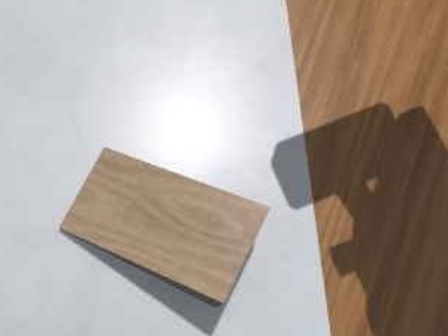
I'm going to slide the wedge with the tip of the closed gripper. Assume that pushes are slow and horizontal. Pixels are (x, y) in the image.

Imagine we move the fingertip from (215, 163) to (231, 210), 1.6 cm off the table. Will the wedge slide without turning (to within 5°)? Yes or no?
No
